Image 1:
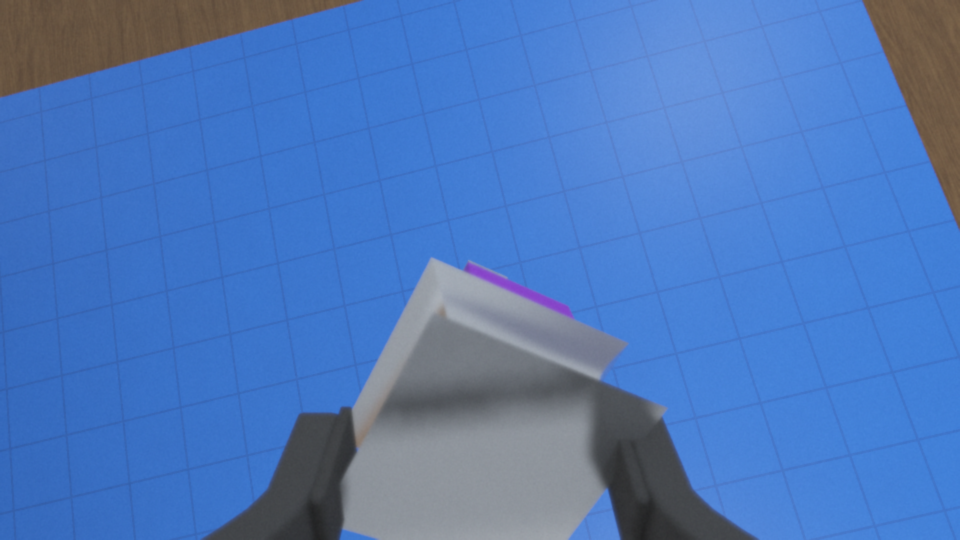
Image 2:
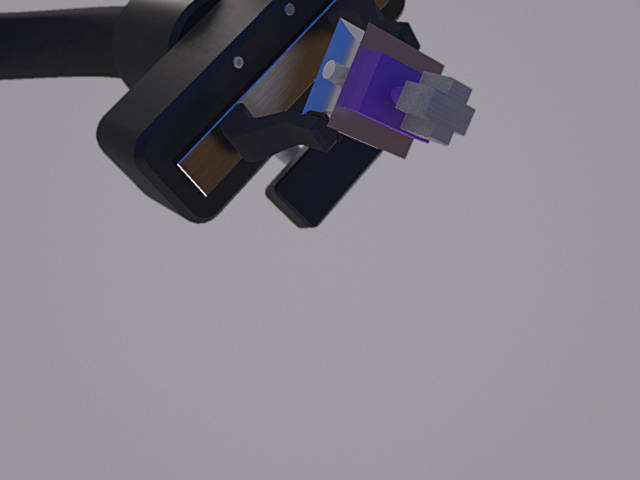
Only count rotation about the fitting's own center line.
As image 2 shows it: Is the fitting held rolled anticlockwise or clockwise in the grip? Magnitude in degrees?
anticlockwise, 27°
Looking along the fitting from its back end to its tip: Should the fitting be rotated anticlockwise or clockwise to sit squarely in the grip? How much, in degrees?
anticlockwise, 27°
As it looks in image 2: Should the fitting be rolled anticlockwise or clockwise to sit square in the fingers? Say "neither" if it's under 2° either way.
clockwise
